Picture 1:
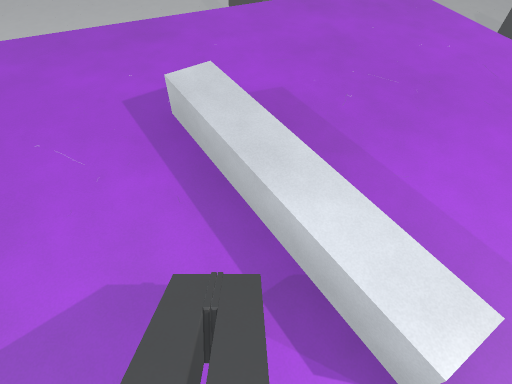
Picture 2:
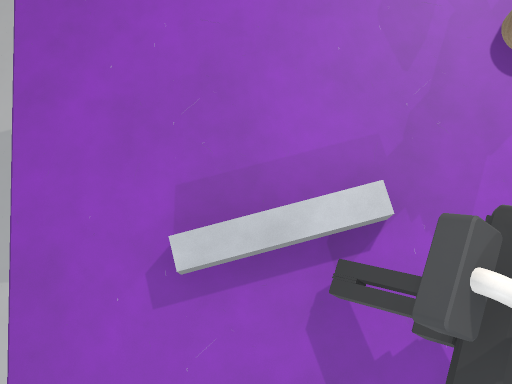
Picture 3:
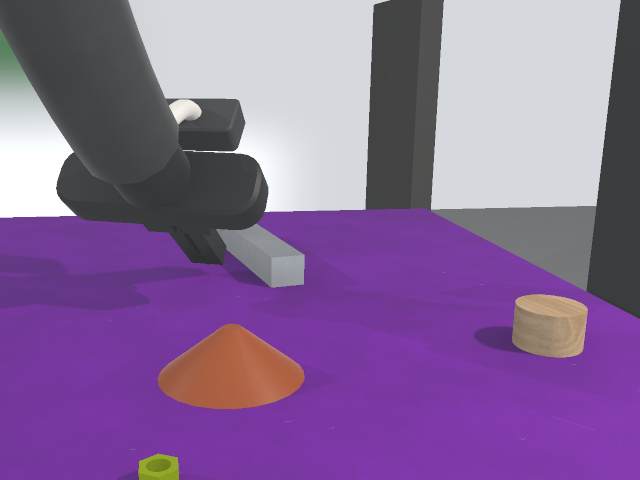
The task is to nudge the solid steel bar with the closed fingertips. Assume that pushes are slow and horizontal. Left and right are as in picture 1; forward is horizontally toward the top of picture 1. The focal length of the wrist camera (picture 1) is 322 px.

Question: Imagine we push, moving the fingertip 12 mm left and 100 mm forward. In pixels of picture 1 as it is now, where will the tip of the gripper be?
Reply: [209, 109]

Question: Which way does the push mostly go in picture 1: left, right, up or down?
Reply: up

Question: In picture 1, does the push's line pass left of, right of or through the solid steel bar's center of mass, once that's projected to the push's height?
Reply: Left of it

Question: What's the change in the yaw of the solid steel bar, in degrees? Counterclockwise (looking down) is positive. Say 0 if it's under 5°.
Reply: -12

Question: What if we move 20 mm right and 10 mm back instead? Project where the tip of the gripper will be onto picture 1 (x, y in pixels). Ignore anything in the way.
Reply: [281, 328]

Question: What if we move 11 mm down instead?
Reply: [221, 307]

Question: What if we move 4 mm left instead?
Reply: [204, 295]
